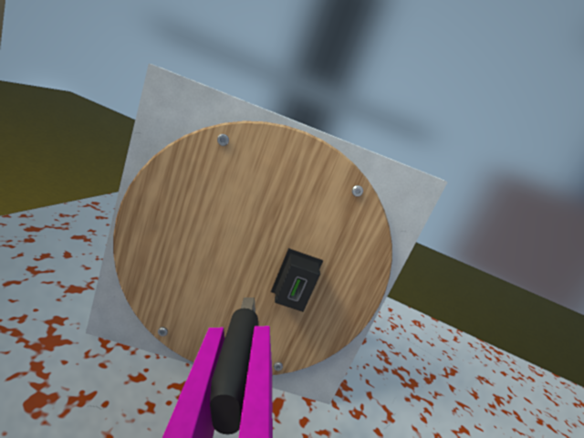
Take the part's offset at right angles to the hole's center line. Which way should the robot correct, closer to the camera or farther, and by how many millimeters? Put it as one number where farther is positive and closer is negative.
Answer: +7.6 mm
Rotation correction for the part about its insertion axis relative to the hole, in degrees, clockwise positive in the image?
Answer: +22.5
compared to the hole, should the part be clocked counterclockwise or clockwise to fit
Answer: clockwise
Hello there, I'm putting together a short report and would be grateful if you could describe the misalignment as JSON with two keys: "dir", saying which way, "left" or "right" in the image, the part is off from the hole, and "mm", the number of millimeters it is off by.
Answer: {"dir": "left", "mm": 20.8}
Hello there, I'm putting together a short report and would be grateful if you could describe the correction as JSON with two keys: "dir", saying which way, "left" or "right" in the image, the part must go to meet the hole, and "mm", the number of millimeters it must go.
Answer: {"dir": "right", "mm": 20.8}
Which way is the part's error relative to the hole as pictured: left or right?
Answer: Left
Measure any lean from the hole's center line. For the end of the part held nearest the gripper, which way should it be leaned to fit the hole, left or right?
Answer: right
